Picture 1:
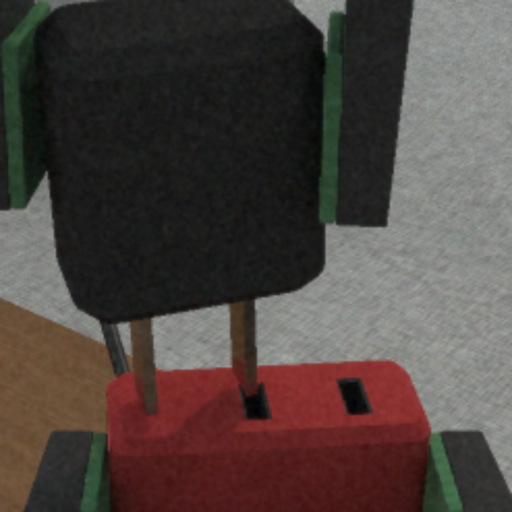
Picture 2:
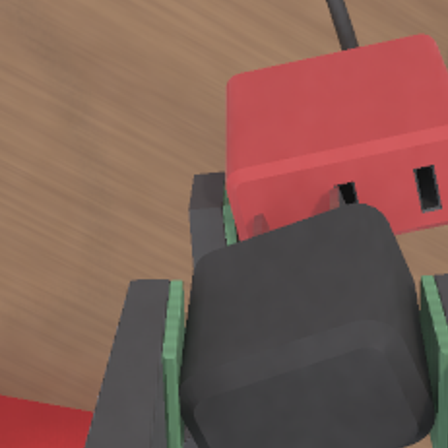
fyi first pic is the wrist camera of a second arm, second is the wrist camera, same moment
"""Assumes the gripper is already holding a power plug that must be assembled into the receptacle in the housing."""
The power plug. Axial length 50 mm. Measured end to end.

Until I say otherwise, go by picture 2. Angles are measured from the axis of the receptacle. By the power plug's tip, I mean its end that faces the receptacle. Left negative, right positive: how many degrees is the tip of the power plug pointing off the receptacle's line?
3°

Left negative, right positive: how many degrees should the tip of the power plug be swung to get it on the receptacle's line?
-3°

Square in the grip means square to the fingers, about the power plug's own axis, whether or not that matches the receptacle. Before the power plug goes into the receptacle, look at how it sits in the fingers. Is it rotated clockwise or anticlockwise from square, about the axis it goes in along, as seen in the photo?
It's rotated anticlockwise from square.

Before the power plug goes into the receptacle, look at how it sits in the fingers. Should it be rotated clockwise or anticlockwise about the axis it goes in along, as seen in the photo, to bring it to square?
It should be rotated clockwise.

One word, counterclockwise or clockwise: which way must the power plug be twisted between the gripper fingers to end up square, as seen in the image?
clockwise

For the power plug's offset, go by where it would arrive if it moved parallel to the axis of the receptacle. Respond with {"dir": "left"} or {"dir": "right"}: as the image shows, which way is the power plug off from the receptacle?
{"dir": "left"}

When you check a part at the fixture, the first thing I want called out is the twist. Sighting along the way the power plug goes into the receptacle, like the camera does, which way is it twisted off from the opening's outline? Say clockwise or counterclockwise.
counterclockwise
